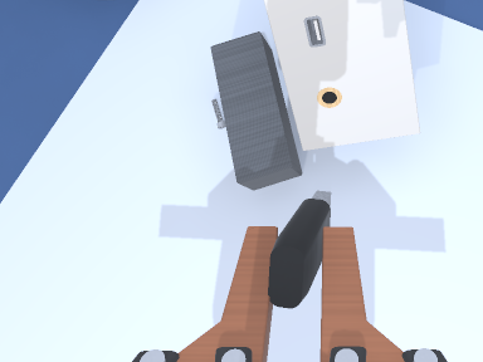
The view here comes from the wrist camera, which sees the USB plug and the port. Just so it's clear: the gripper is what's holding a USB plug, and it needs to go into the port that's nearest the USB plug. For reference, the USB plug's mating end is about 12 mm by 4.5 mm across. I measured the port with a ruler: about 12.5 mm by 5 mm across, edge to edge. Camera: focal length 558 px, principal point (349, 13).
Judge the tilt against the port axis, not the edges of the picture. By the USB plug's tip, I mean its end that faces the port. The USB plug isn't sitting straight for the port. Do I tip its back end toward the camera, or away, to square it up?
Away
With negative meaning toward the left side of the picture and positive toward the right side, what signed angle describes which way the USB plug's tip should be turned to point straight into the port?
-11°
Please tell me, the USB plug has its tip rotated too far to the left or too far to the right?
Too far to the right.
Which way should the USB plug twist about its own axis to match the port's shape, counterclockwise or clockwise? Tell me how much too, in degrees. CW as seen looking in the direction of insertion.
11° counterclockwise
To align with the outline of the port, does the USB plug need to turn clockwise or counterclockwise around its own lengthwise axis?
Counterclockwise
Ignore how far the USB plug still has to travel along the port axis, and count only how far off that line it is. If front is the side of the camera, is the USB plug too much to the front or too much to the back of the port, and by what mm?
Too much to the back, 11.1 mm.
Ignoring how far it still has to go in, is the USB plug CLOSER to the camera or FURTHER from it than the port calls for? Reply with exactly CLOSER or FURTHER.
FURTHER
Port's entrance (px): (315, 31)
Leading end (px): (322, 211)
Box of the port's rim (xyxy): [306, 18, 323, 45]
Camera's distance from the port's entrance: 23.7 cm
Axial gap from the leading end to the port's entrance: 87.2 mm
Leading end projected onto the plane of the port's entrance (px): (323, 54)
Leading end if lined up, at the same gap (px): (309, 183)
